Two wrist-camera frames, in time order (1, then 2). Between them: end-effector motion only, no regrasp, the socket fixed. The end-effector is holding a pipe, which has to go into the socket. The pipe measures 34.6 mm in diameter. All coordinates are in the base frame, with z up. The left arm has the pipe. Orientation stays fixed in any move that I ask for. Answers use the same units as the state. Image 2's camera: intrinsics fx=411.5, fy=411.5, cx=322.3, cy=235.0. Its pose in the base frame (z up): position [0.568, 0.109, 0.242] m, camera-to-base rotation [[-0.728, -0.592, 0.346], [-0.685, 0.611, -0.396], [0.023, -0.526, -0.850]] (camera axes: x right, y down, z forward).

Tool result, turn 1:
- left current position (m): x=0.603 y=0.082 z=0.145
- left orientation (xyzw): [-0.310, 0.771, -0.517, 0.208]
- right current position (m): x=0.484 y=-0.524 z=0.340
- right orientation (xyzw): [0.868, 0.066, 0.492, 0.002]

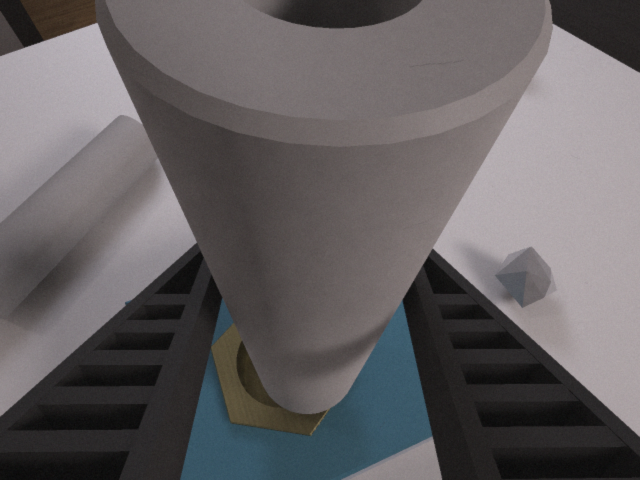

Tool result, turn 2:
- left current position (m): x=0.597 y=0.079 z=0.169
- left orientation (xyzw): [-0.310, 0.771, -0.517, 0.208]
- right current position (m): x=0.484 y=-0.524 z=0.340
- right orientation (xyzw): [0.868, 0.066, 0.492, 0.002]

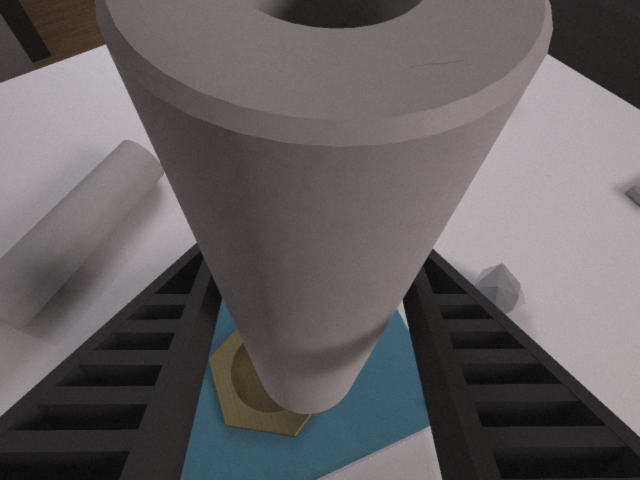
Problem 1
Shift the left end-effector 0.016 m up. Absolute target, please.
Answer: x=0.597 y=0.079 z=0.185

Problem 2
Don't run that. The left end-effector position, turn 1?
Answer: x=0.603 y=0.082 z=0.145
